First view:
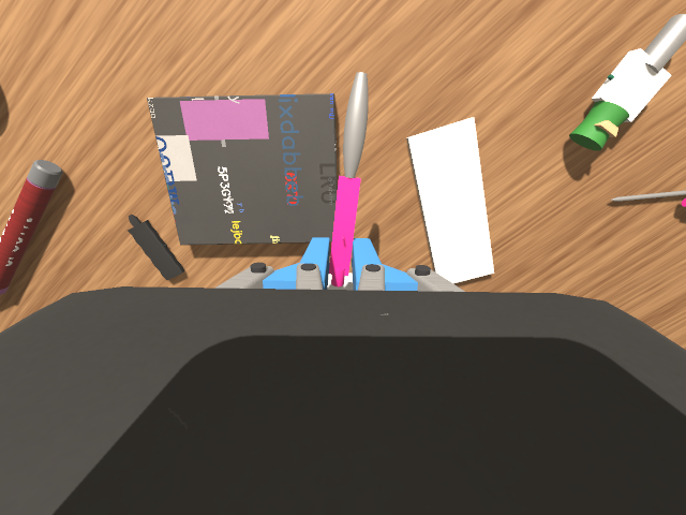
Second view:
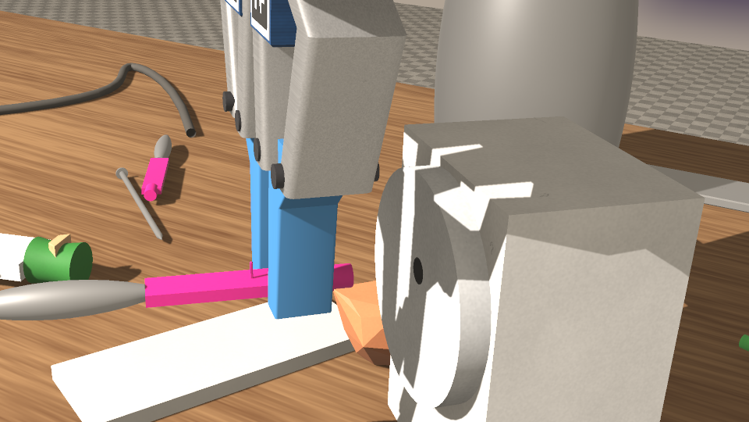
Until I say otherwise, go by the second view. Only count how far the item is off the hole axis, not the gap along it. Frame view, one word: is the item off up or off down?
up
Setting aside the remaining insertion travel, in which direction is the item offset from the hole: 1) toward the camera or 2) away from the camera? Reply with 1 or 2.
2
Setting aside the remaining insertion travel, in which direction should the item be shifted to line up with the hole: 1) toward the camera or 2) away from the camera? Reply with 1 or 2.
1
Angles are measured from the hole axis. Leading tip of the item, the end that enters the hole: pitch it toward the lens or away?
Away
